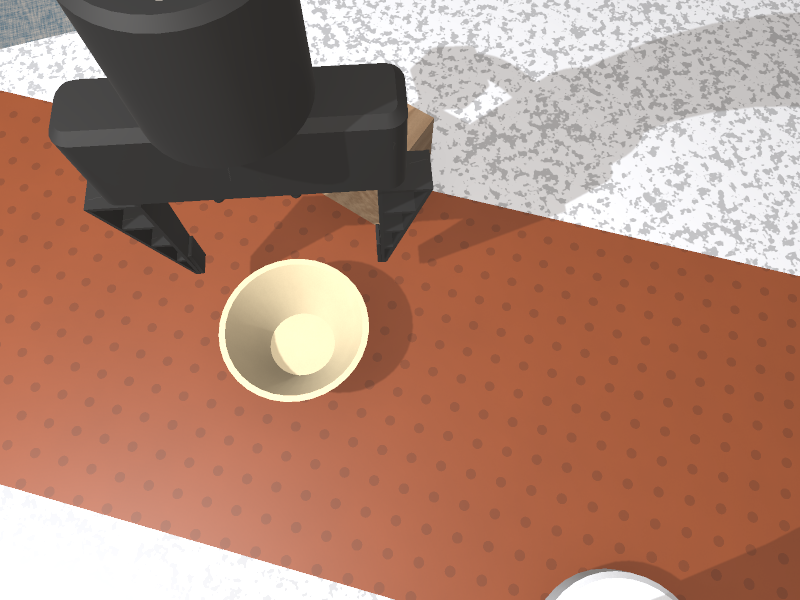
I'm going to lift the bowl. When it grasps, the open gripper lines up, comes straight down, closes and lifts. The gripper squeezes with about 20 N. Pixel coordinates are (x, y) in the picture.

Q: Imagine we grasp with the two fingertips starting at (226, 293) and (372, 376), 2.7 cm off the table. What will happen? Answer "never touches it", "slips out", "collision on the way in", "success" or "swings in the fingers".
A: success
